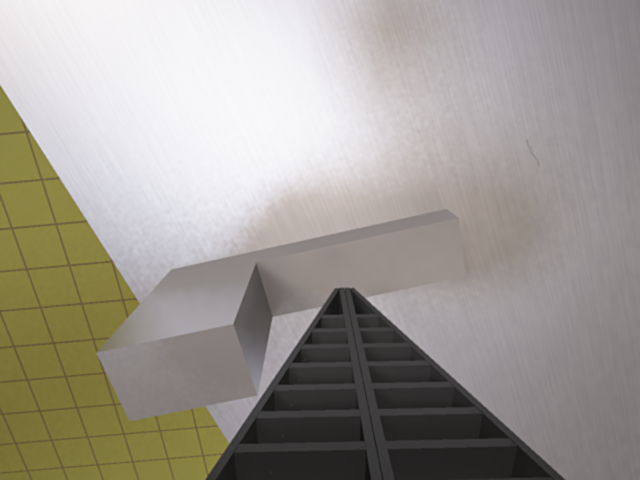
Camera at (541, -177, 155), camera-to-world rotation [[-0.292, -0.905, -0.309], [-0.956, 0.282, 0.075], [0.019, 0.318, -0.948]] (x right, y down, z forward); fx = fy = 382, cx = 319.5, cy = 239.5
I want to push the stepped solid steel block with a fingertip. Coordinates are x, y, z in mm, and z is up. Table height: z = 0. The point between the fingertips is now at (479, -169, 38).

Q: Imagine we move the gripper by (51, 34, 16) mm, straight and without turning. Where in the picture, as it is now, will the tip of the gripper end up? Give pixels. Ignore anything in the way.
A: (172, 201)

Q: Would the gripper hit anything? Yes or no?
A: No

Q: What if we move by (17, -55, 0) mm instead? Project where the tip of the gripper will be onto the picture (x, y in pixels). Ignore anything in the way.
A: (494, 210)

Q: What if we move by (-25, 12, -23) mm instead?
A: (328, 335)

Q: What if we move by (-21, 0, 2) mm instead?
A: (360, 355)
